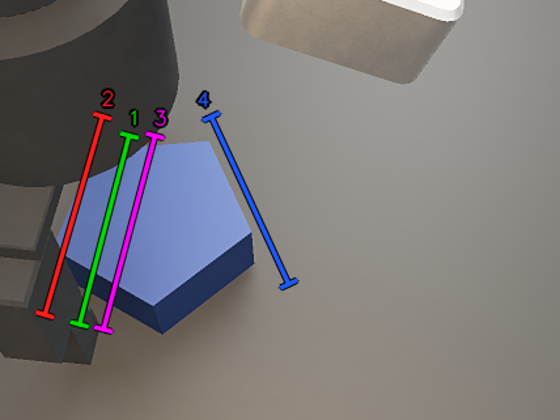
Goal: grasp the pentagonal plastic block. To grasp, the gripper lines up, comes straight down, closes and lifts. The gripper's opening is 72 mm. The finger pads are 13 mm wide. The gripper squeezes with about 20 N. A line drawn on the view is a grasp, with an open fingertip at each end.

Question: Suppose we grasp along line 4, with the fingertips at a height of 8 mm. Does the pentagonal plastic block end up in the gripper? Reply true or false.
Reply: false
